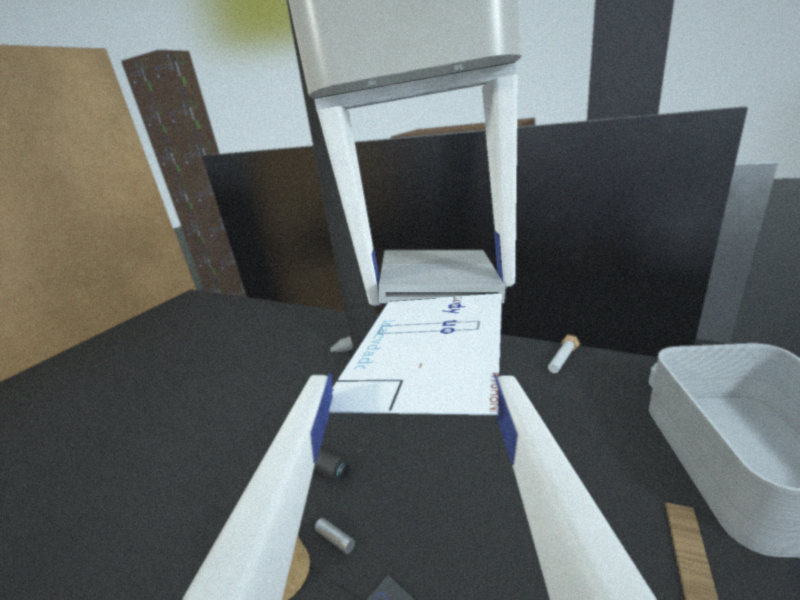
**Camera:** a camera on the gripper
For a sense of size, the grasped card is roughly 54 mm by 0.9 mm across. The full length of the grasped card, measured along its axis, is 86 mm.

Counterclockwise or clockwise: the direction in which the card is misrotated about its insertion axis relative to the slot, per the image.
counterclockwise
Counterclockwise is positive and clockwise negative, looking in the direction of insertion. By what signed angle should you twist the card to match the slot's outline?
-9°
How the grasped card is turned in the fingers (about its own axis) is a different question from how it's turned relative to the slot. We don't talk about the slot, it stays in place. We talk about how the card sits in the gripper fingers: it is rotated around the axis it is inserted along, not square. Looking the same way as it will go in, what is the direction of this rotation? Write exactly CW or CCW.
CCW
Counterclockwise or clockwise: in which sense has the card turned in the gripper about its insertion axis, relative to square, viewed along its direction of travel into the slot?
Counterclockwise
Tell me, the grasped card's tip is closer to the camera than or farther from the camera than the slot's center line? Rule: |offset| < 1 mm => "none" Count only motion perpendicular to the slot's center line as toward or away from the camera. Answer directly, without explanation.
none
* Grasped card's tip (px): [443, 298]
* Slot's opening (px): [441, 294]
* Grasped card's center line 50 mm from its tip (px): [424, 350]
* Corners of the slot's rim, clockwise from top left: [385, 292], [498, 292], [498, 297], [385, 297]
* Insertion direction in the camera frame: [0.01, -0.39, 0.92]
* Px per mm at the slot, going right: 2.0
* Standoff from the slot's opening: 6.0 mm
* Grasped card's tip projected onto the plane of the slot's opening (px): [442, 293]
